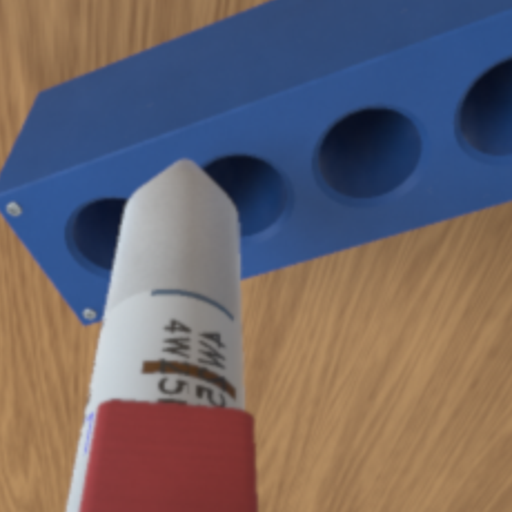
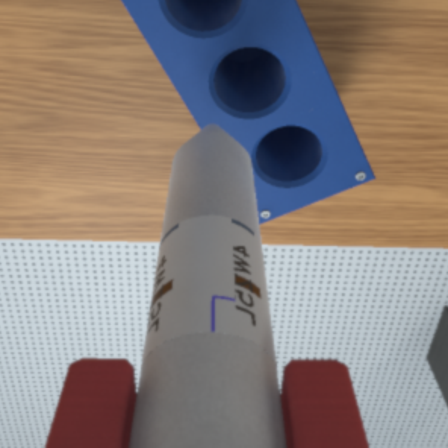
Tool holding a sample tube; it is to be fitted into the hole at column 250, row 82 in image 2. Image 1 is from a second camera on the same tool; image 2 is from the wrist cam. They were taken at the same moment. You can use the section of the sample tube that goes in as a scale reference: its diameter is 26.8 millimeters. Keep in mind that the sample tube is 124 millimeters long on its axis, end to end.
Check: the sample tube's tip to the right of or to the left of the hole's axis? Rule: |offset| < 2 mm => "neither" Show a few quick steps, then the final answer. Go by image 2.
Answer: Tip at [212, 131], hole at [250, 82]
Gap along the axis ≈ 9.6 mm
Pushed straight in, it lands at [212, 118]
Its miss has a component of 39.6 px to the left
Scale that way ≈ 2.54 px/mm
Offset = 39.6 / 2.54 = 15.6 mm
Final answer: left

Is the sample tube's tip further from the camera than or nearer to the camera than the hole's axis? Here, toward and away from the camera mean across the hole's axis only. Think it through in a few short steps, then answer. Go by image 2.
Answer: Image 2: tip at [212, 131], hole at [250, 82]
Image 1: tip at [185, 170], hole at [238, 201]
Let g be the gap along the axis, d the offset away from image 2's camera, and s the offset to the right in image 2
s ≈ -15.6 mm
In image 2 it looks 15.9 mm out along the axis: 0.43 g + 0.9 d + 0.09 s = 15.9
In image 1 it looks -8.5 mm out along the axis: 0.56 g - 0.06 d + 0.83 s = -8.5
Solving: g = 9.5 mm, d = 14.7 mm
Final answer: further
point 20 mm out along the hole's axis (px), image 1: [239, 244]
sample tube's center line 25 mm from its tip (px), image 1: [181, 227]
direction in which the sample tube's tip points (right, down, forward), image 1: [0.00, -0.66, 0.75]
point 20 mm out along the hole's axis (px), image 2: [254, 107]
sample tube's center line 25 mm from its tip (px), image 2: [211, 170]
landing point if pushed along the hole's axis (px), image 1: [187, 151]

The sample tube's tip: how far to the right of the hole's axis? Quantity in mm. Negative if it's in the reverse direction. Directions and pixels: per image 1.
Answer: -14.6

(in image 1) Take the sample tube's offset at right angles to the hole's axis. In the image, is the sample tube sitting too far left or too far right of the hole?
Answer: Left
